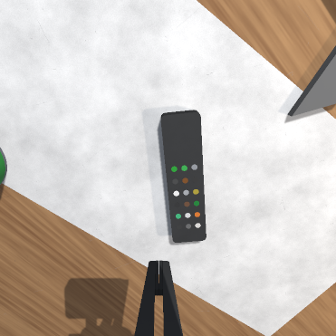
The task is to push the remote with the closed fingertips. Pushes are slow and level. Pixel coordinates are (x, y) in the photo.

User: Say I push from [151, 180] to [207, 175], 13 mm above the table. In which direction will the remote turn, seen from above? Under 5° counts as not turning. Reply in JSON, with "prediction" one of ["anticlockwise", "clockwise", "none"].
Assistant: {"prediction": "clockwise"}
